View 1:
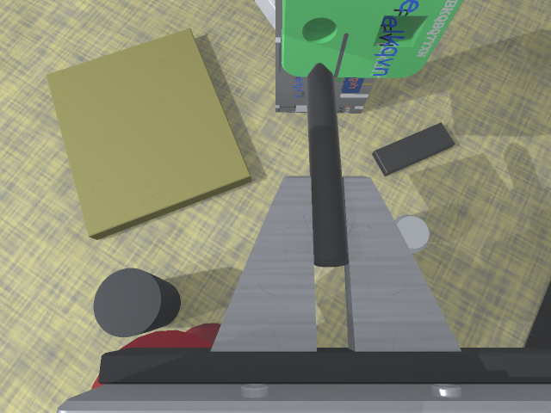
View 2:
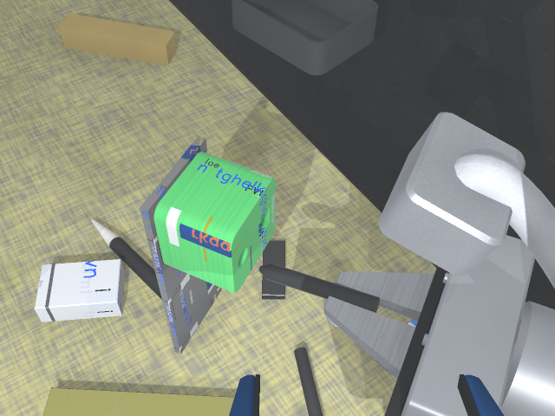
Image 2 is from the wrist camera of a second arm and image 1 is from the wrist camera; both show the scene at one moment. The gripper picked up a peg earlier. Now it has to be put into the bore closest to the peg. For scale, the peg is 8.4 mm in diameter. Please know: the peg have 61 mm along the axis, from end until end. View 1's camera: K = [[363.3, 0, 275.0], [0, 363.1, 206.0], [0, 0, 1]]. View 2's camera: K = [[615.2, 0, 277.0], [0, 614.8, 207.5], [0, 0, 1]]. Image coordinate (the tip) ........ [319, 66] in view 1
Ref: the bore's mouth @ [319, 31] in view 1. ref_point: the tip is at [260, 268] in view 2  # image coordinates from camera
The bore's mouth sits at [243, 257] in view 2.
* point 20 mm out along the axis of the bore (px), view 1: [320, 89]
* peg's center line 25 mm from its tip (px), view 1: [323, 136]
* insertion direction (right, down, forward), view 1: [0.02, -0.96, 0.28]
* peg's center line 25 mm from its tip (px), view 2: [306, 283]
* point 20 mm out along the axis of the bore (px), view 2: [279, 272]
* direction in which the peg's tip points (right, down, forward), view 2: [-0.90, -0.25, 0.34]
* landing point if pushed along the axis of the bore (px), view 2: [243, 261]
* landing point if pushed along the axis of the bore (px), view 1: [318, 40]

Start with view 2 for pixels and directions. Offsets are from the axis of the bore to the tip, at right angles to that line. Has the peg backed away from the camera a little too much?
Yes

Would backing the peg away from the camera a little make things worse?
Yes

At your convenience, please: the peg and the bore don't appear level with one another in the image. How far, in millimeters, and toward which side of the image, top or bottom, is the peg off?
Toward the bottom, 1.8 mm

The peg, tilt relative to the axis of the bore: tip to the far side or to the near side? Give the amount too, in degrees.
5 degrees to the far side

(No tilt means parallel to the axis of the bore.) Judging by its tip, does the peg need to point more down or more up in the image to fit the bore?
up

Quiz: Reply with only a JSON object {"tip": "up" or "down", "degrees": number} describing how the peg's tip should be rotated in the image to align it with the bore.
{"tip": "up", "degrees": 4}
